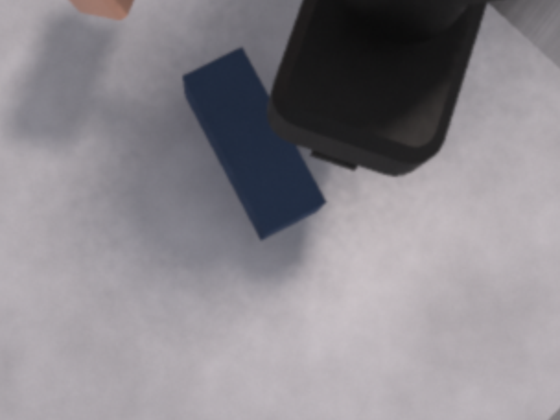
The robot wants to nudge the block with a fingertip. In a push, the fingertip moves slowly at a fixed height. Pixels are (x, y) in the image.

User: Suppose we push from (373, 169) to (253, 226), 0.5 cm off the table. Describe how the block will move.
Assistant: It slides, and turns clockwise by about 45° (seen from above).

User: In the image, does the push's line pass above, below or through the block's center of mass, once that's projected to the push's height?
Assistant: Below it

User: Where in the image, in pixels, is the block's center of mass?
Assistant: (251, 146)

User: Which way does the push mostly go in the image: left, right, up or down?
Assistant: left
